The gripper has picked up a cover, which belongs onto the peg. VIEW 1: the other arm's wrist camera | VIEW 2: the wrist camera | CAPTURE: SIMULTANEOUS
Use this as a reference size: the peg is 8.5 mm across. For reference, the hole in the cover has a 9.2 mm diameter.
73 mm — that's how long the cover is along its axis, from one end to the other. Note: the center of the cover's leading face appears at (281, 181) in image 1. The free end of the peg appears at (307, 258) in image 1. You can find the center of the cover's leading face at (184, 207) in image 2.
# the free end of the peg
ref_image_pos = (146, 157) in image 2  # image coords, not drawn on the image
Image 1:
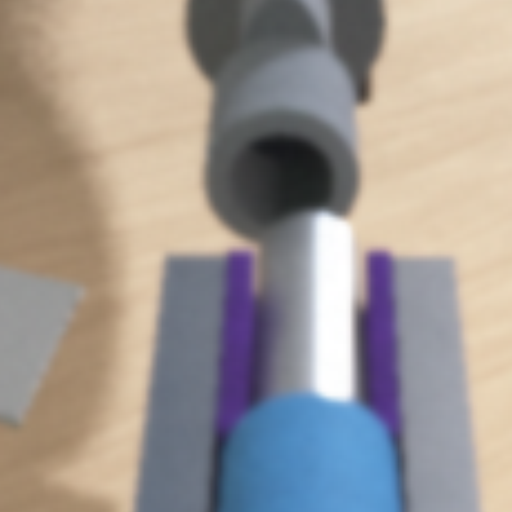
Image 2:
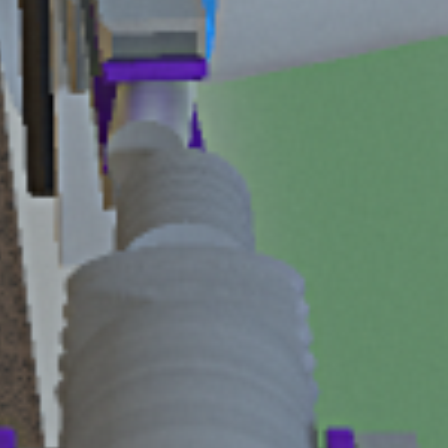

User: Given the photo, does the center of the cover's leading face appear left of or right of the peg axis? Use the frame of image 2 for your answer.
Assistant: right
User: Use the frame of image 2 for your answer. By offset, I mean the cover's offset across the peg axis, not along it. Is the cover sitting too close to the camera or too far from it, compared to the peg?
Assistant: Too far
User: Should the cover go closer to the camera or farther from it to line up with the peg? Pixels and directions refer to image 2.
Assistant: Closer
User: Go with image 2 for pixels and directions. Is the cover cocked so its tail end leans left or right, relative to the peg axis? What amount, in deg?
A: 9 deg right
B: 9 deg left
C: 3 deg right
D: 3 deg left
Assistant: C
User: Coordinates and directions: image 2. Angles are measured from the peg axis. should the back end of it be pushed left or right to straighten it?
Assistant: left
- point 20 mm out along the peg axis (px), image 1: (307, 166)
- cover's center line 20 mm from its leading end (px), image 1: (283, 89)
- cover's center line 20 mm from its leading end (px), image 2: (185, 305)
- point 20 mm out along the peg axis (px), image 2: (132, 248)
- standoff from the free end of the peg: 6.6 mm
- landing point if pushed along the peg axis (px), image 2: (186, 178)
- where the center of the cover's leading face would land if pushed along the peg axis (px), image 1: (280, 212)
